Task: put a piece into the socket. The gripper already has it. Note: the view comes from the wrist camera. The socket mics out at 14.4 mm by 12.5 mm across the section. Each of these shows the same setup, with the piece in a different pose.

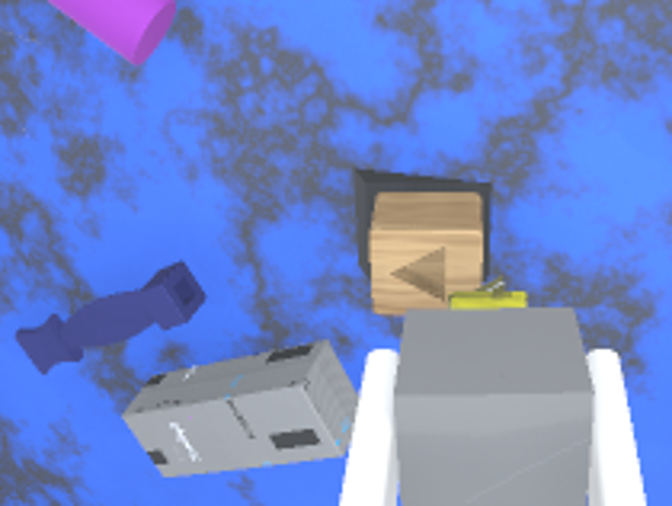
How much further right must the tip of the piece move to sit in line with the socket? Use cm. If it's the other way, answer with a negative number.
-1.36
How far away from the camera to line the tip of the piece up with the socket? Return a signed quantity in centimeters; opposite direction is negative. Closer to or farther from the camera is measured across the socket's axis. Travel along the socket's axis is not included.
-0.55
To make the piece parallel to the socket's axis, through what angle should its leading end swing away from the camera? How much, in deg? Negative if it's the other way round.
-9
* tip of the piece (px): [487, 298]

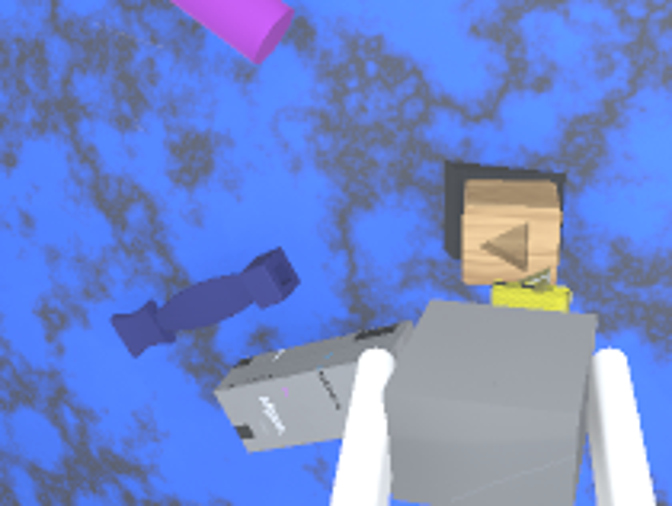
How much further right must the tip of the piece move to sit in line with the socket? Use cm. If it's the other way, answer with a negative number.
-0.50
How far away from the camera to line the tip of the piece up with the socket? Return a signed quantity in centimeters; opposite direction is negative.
0.42
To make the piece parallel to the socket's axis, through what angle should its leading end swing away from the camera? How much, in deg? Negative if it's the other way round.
-1
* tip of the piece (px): [534, 288]

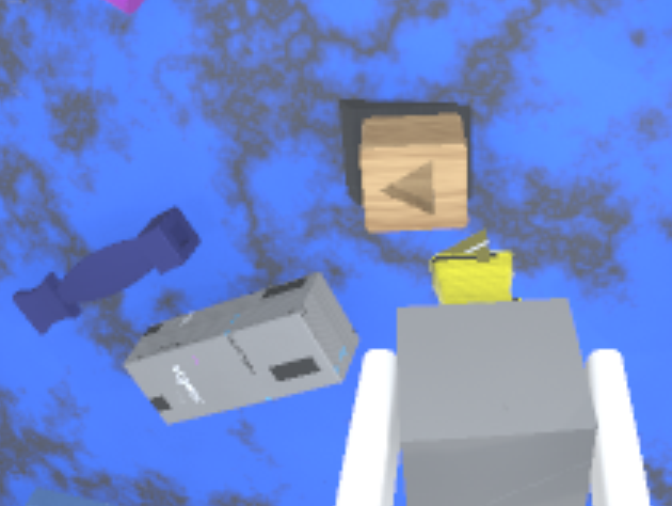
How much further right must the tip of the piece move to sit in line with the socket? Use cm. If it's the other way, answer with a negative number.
-1.09
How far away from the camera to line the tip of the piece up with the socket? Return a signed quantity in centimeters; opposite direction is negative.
-0.52
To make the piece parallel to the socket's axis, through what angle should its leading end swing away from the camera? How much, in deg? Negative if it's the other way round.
8
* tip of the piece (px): [469, 250]

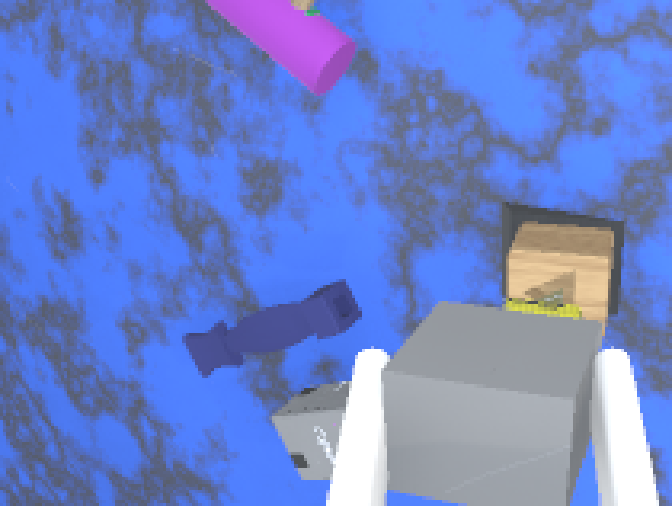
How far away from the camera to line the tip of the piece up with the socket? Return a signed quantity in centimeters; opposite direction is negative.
0.49
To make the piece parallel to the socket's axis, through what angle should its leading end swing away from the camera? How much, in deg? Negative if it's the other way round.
-4
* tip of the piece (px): [547, 310]
